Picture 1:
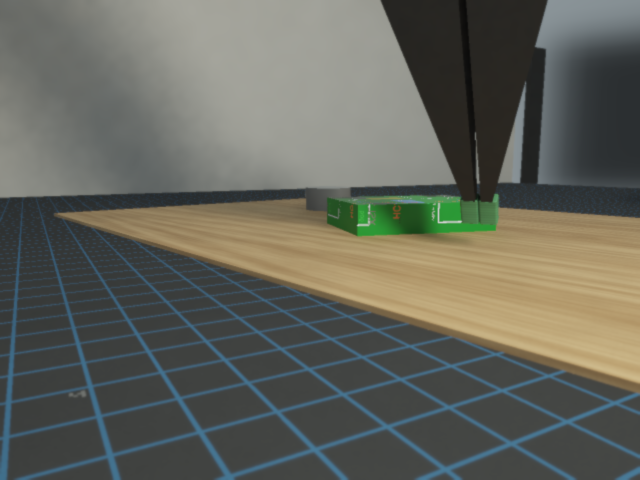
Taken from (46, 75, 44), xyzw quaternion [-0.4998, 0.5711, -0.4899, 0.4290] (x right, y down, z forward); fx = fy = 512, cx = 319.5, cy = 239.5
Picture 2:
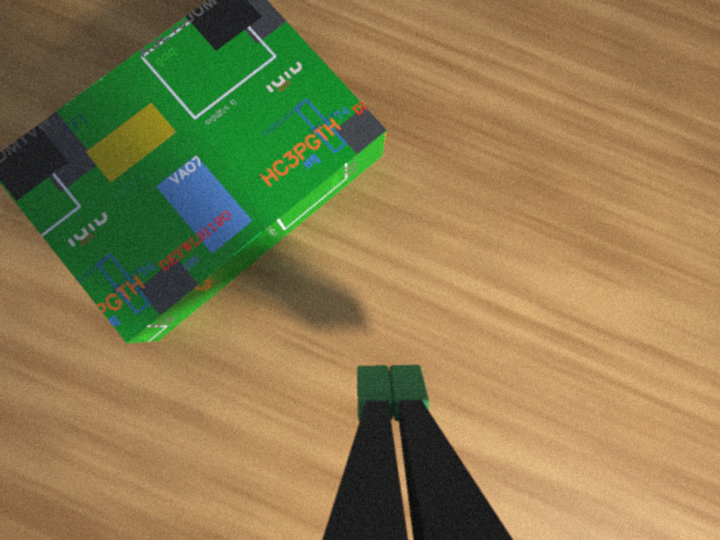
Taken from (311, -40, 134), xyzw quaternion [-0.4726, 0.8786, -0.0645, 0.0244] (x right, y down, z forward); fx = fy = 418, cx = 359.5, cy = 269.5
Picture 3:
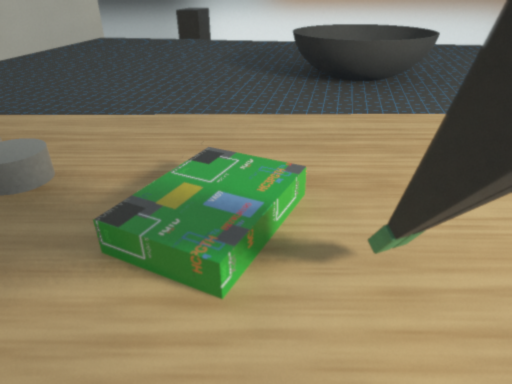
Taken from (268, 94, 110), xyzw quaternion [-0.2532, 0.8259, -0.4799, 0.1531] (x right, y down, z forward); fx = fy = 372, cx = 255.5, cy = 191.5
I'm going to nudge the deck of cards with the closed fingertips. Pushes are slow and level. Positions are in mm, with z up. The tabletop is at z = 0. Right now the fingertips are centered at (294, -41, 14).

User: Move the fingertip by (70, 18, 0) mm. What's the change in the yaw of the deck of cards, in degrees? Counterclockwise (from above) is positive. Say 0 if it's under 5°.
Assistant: -16

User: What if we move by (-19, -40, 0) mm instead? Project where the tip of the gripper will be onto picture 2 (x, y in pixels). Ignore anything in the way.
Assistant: (544, 351)

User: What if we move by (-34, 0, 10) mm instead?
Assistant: (467, 493)
